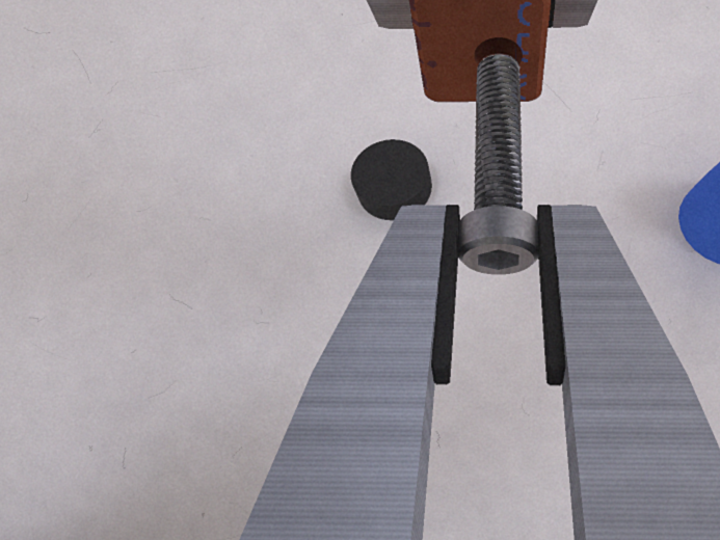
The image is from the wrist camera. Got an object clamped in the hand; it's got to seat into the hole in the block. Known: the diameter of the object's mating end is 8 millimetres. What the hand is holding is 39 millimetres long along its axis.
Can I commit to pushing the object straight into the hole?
Yes. It's lined up and straight, so push it straight in.
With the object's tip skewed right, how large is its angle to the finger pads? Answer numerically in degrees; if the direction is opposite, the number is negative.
0
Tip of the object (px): (498, 68)
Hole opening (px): (498, 56)
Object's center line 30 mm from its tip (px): (498, 208)
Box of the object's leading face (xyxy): [477, 52, 519, 82]
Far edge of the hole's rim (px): (498, 73)
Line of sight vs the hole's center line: 45°
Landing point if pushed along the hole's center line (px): (498, 54)
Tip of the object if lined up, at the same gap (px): (498, 69)
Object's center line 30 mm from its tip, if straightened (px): (498, 208)
